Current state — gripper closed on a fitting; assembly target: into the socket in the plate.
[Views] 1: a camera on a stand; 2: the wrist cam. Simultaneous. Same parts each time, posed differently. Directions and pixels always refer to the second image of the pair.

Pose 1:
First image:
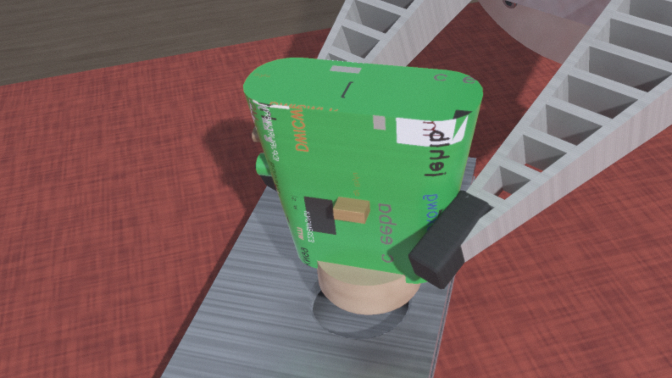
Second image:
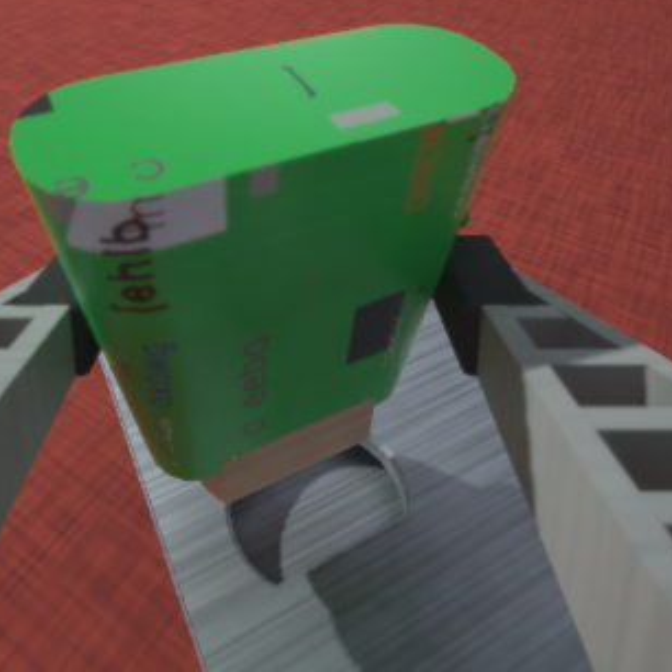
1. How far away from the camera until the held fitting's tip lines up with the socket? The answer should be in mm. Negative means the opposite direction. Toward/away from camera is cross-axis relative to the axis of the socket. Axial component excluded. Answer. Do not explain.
-2
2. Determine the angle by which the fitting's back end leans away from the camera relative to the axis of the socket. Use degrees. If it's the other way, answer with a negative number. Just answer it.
-1
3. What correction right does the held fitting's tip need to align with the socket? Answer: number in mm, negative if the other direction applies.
7
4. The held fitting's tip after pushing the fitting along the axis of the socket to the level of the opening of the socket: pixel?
(276, 482)
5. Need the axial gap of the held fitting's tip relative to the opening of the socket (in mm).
15

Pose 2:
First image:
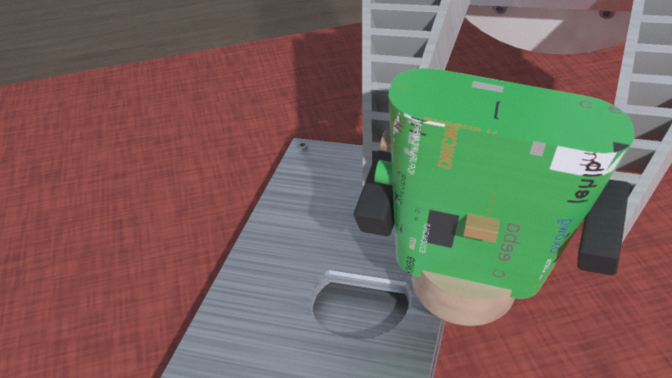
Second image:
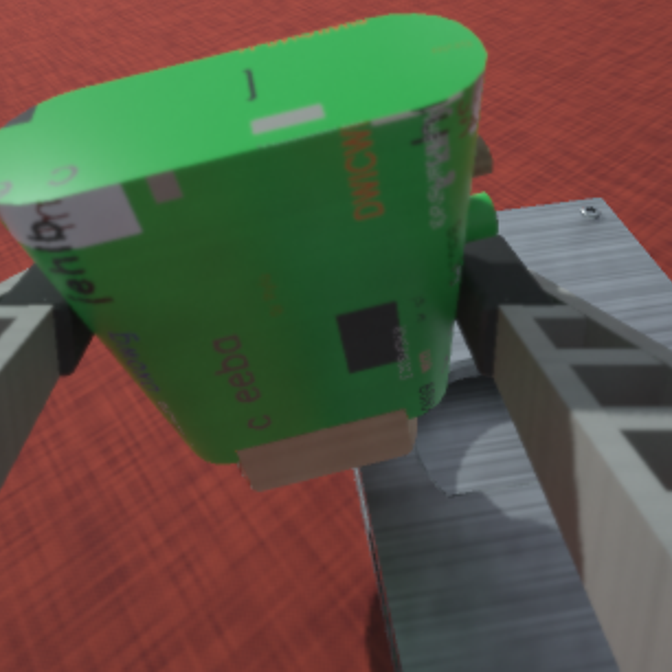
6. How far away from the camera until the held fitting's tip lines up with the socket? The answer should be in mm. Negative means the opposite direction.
10
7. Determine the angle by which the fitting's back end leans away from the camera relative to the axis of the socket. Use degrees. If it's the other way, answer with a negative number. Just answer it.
-2
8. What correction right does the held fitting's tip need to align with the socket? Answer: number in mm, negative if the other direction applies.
28
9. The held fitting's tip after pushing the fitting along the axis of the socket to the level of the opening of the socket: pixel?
(327, 464)
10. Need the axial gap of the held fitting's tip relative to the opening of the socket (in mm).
11

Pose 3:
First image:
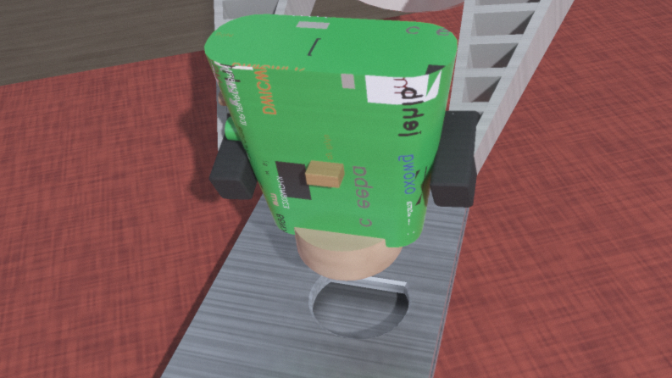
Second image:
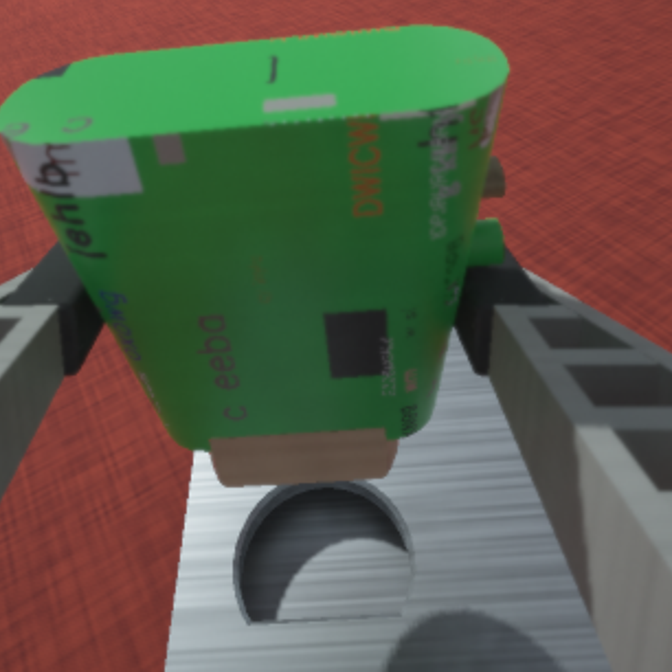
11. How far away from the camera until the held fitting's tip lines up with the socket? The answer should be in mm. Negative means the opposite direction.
-5
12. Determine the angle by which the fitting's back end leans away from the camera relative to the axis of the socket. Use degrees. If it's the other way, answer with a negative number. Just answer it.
2
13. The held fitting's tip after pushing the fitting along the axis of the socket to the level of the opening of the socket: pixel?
(322, 529)
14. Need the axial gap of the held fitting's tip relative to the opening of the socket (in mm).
27

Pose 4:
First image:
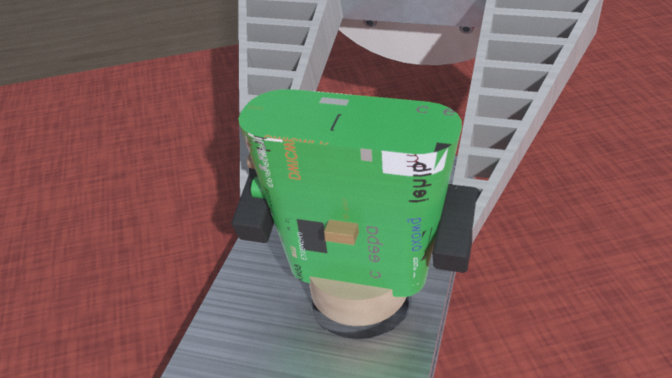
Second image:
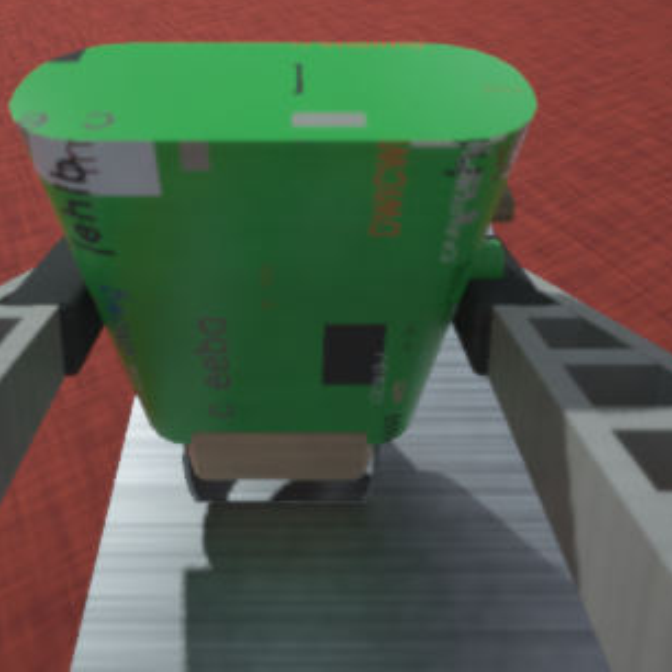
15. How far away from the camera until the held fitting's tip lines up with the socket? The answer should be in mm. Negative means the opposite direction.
0
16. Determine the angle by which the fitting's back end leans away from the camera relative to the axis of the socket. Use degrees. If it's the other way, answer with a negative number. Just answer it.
0
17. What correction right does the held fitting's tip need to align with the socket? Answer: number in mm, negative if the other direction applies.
0
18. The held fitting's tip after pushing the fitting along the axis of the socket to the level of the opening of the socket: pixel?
(281, 444)
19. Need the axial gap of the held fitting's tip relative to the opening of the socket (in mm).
4

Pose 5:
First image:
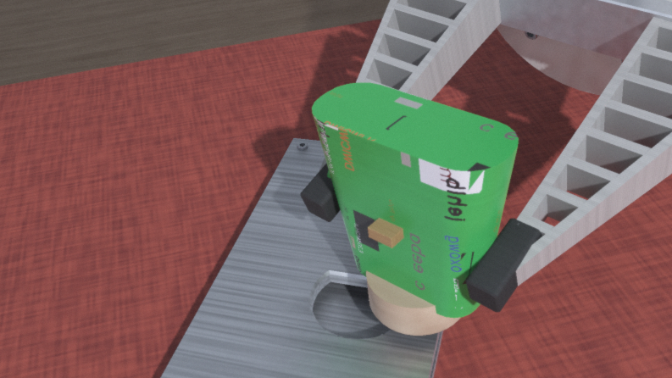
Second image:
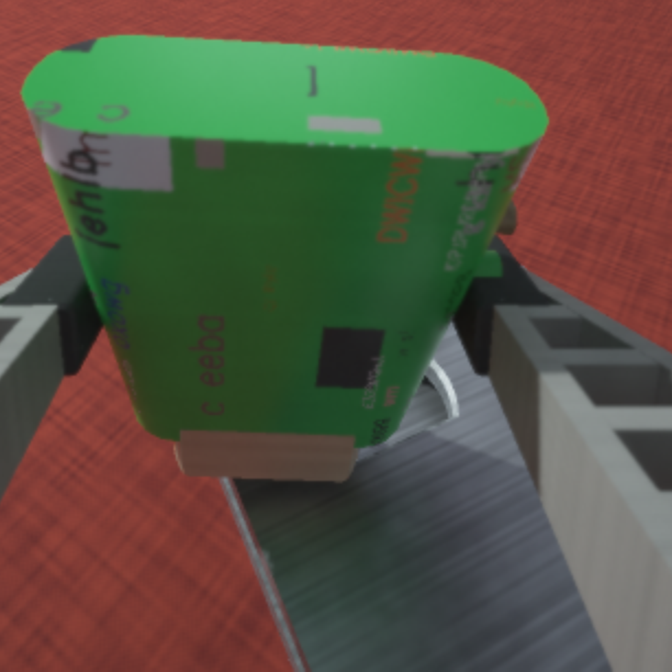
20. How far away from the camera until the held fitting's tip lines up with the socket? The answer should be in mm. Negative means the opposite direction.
9
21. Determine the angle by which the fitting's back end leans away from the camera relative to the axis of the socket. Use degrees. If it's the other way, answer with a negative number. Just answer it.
0
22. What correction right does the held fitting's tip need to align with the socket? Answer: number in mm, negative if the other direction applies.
15
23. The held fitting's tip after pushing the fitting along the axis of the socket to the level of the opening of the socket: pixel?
(267, 443)
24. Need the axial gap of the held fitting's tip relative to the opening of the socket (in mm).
3
